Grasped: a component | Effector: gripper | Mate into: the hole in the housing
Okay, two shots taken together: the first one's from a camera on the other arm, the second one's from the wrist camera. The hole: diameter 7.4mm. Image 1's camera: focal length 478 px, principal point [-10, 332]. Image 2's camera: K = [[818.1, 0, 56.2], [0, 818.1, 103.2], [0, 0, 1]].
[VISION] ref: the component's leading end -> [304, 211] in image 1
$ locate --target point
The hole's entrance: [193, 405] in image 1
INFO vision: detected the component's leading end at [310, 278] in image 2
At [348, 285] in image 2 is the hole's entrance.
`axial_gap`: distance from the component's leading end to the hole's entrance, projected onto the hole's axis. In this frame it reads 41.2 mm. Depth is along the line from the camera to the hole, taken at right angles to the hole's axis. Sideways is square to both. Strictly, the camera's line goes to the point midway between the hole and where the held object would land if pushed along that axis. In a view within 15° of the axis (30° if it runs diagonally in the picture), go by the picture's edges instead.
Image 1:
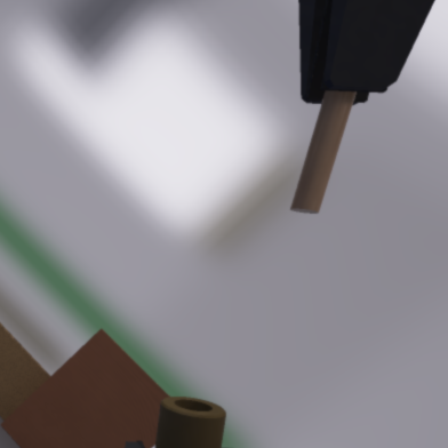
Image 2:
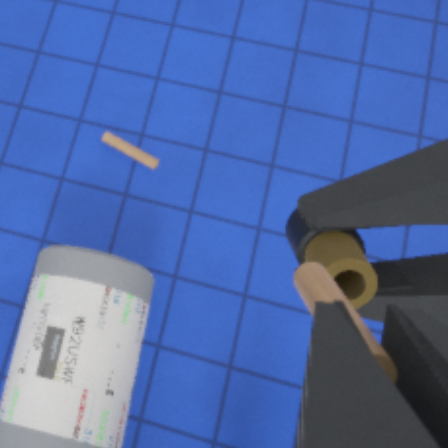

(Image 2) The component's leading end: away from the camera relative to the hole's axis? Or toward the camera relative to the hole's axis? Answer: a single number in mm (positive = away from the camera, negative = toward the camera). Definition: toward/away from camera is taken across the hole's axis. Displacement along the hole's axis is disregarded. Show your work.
Image 2: tip at [310, 278], hole at [348, 285]
Image 1: tip at [304, 211], hole at [193, 405]
Let g be the gap along the axis, d the offset away from image 2's camera, and s the offset to the right in image 2
s ≈ -5.5 mm
In image 2 it looks -3.3 mm out along the axis: 0.54 g + 0.84 d + 0.02 s = -3.3
In image 1 it looks 46.8 mm out along the axis: 0.96 g - 0.2 d - 0.19 s = 46.8
Solving: g = 41.3 mm, d = -30.4 mm
=> -30.4

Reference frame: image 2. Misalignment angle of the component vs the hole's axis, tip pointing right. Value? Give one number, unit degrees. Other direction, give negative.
-4
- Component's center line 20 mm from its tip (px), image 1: [333, 116]
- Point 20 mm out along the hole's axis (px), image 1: [206, 308]
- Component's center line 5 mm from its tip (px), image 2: [318, 291]
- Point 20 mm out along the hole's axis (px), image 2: [377, 338]
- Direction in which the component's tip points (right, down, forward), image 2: [0.06, -0.17, 0.98]
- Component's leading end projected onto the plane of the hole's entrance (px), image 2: [264, 179]
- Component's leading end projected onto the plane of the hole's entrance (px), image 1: [274, 388]

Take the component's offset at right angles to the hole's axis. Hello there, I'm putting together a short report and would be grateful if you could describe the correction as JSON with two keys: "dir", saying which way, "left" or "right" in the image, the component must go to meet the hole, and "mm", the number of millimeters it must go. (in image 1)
{"dir": "left", "mm": 15.1}

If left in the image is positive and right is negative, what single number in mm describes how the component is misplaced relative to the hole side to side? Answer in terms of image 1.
-15.1 mm
